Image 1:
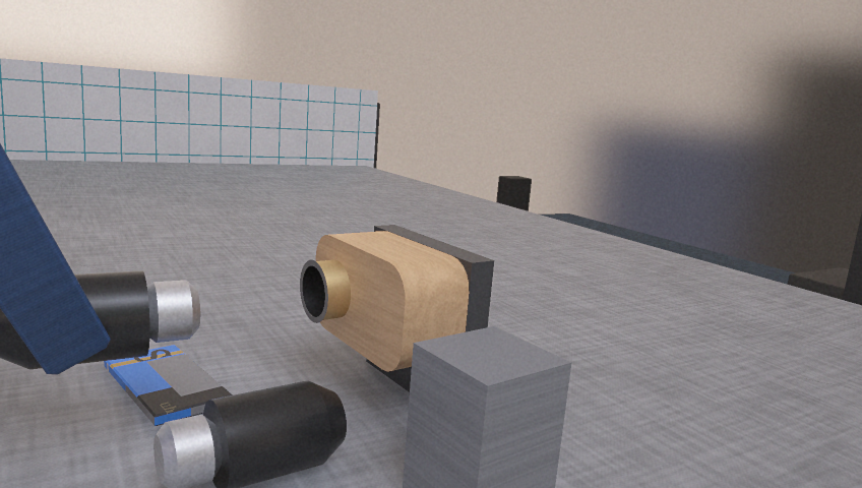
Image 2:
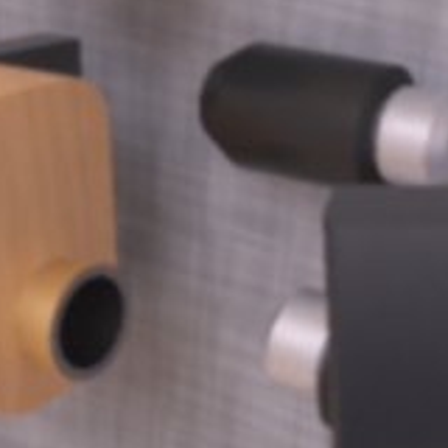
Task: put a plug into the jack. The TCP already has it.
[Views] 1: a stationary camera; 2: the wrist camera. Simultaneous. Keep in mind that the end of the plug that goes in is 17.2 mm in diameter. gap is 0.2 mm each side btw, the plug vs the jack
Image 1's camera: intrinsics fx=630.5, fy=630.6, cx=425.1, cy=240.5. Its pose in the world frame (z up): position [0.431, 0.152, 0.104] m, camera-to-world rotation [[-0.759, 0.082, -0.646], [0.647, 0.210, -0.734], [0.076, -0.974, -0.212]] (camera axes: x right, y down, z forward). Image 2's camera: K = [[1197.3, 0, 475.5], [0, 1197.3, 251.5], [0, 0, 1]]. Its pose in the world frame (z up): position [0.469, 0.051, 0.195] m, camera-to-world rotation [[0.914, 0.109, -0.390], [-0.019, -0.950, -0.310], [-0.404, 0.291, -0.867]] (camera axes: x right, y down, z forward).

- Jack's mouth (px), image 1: (313, 291)
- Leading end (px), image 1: (196, 308)
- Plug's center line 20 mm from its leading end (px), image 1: (120, 315)
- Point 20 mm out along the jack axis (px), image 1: (257, 298)
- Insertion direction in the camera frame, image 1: [0.81, -0.06, 0.58]
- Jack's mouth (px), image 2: (92, 322)
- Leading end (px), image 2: (283, 332)
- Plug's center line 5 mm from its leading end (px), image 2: (309, 341)
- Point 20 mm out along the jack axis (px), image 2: (183, 346)
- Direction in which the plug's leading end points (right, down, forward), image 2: [-0.90, -0.28, 0.33]
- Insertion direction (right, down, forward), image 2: [-0.91, -0.19, 0.36]
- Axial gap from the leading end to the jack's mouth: 41.6 mm
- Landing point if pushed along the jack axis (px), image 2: (82, 282)
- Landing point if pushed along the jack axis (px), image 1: (325, 292)
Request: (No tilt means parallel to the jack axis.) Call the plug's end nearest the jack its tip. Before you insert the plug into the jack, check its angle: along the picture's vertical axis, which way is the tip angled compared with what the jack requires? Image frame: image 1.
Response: Down
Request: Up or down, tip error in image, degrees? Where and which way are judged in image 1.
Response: Down 2°
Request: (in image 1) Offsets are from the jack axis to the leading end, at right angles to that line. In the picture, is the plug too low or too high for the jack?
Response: It's too low in the picture.
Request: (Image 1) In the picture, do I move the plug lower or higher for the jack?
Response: Move it higher in the picture.
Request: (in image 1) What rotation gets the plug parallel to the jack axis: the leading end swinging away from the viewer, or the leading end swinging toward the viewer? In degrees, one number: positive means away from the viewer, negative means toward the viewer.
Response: +5
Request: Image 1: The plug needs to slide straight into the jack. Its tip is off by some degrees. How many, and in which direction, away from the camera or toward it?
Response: 5 degrees, toward the camera.
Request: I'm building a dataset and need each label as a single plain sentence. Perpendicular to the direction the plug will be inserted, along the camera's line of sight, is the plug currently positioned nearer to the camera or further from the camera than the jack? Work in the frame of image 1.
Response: It is positioned nearer to the camera.
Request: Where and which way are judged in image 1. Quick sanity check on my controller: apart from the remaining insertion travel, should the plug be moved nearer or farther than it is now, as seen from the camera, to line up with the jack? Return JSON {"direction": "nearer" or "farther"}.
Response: {"direction": "farther"}
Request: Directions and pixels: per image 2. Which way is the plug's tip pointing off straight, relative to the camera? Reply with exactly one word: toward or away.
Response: toward
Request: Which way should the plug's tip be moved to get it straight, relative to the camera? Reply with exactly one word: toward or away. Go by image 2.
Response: away
